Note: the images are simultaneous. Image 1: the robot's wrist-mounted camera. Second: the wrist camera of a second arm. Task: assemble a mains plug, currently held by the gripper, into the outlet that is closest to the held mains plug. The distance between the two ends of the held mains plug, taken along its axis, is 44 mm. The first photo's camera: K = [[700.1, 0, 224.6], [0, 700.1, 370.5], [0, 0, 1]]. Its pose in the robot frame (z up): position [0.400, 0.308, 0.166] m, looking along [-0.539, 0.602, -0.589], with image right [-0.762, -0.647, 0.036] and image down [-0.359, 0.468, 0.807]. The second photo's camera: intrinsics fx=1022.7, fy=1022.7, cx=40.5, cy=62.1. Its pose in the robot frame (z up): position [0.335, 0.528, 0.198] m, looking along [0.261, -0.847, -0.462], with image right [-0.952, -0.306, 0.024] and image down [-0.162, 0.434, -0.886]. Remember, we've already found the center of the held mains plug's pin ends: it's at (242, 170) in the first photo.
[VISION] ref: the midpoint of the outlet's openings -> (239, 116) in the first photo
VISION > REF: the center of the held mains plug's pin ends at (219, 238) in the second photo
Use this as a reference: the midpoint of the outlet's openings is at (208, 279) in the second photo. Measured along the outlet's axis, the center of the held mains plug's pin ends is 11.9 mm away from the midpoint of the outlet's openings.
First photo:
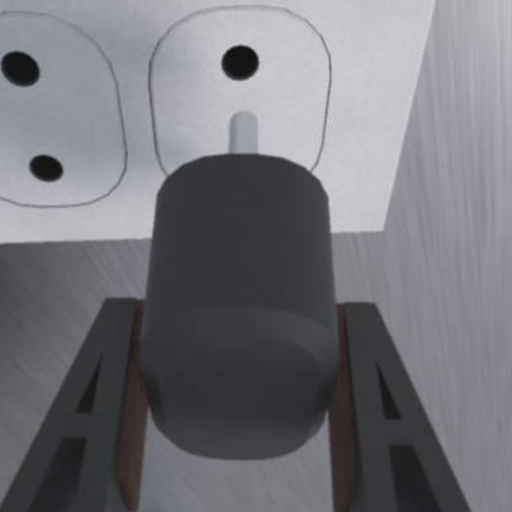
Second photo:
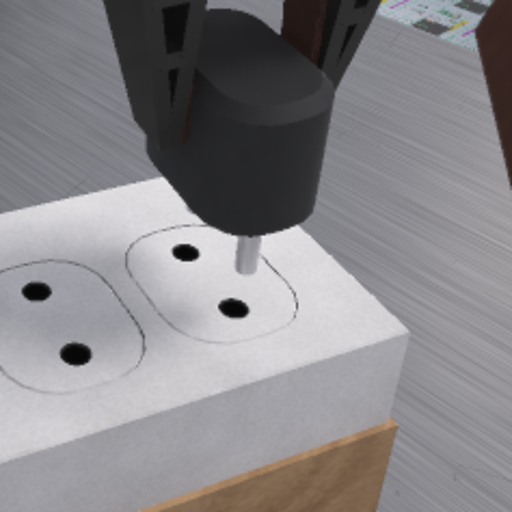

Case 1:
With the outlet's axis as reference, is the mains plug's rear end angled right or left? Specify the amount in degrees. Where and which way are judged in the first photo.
4 degrees left
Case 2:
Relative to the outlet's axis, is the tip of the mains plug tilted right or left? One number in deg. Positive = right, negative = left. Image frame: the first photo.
4
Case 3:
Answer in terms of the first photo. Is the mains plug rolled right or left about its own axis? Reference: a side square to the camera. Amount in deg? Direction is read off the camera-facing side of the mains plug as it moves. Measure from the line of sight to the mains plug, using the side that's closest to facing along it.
0 degrees
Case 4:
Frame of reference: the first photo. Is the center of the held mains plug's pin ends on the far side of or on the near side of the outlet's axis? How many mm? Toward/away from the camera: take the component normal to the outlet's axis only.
2 mm to the far side
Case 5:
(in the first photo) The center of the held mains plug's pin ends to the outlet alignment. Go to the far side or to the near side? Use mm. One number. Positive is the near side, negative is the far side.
2
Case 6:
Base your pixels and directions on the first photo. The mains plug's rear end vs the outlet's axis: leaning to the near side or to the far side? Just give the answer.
far side
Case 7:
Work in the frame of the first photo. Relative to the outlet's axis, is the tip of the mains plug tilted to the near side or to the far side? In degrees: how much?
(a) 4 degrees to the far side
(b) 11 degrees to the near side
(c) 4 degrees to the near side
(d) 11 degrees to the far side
c
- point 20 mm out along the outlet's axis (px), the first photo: (246, 194)
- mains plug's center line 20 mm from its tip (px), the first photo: (240, 265)
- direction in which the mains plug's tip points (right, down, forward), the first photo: [0.03, -0.85, 0.53]
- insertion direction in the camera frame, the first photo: [-0.04, -0.81, 0.59]
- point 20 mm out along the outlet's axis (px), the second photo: (219, 199)
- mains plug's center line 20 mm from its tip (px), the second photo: (228, 159)
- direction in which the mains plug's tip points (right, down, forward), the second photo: [0.01, 0.84, 0.54]
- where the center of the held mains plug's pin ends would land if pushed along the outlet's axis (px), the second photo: (213, 285)
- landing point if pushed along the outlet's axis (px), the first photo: (239, 125)
